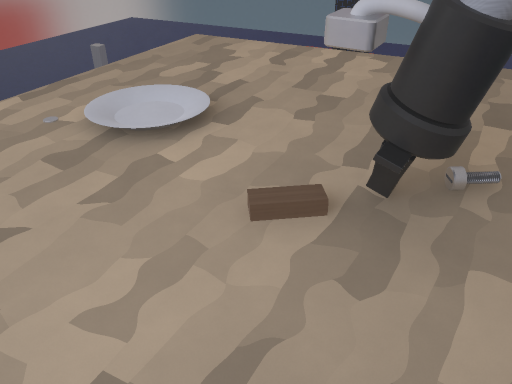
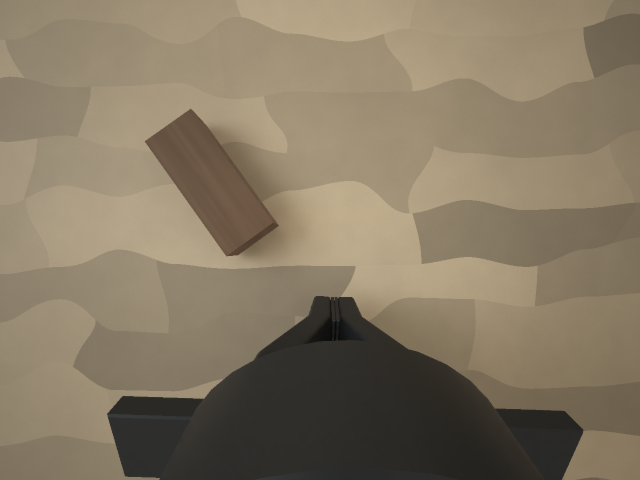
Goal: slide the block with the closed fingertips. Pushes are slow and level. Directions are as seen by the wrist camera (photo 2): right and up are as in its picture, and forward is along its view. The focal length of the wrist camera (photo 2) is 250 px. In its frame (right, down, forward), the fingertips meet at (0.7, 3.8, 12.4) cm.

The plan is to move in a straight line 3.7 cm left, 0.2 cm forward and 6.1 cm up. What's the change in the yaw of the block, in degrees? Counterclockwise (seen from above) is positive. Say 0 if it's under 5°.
20
